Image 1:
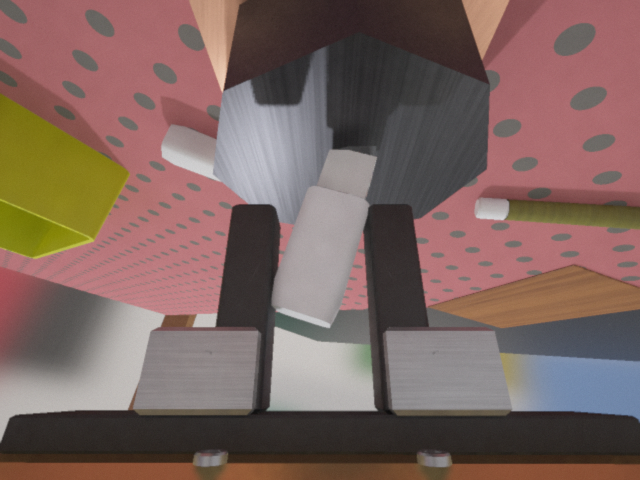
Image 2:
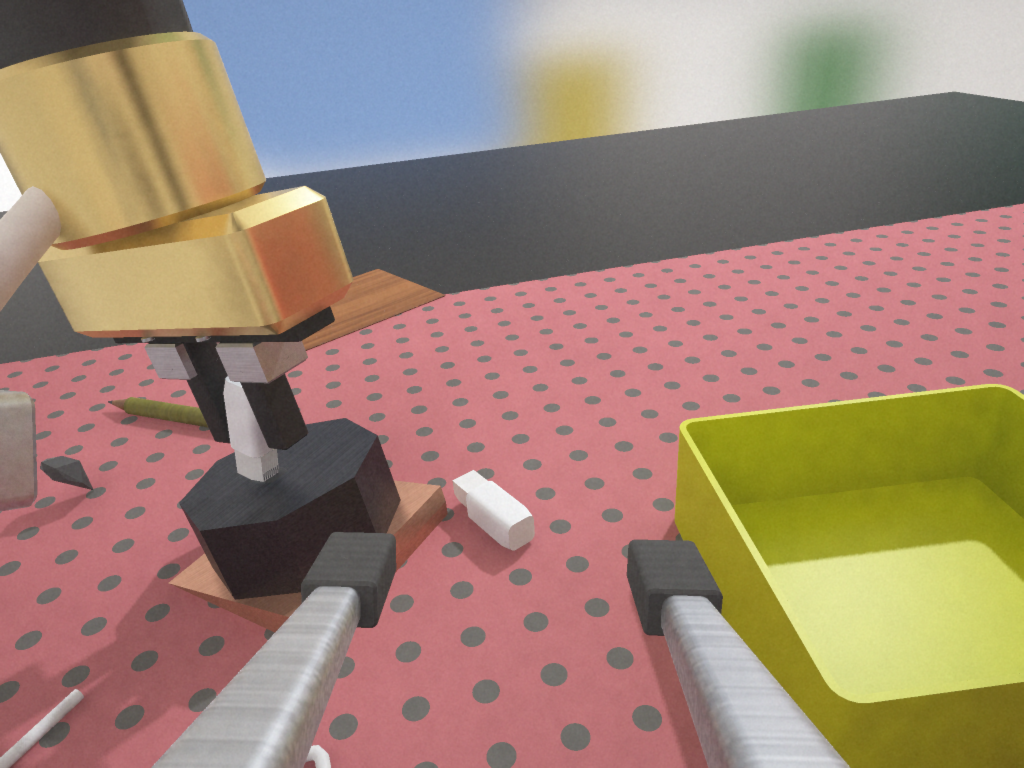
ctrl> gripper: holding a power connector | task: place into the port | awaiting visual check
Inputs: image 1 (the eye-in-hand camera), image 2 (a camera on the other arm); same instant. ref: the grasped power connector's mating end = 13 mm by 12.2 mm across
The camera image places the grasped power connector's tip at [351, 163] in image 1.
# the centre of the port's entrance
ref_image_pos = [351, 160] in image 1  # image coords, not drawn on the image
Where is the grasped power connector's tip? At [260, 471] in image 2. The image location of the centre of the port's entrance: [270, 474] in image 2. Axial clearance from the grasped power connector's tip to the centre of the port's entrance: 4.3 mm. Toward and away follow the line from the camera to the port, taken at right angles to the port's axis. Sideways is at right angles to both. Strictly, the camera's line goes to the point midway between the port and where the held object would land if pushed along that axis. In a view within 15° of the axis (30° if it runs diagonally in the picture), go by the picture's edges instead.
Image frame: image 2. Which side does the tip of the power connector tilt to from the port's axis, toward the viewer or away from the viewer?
Away
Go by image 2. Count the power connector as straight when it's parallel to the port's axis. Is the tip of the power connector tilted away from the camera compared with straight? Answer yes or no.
yes
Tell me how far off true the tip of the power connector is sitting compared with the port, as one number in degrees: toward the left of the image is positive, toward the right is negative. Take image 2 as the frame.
13°
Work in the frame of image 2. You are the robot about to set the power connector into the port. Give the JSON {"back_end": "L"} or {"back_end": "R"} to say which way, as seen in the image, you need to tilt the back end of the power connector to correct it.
{"back_end": "L"}
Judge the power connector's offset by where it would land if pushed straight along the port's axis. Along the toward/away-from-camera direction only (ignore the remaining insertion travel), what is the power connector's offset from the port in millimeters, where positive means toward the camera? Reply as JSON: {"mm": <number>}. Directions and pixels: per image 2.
{"mm": 2.5}
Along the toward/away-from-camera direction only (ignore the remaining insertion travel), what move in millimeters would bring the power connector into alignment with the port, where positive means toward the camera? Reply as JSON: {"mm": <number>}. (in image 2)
{"mm": -2.5}
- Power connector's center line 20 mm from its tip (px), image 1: [331, 225]
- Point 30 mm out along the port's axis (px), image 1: [356, 252]
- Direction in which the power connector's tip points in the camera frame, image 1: [0.30, -0.90, 0.33]
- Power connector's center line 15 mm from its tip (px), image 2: [256, 441]
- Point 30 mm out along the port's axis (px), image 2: [243, 413]
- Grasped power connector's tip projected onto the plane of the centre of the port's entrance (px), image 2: [264, 480]
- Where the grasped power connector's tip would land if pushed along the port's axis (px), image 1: [351, 151]
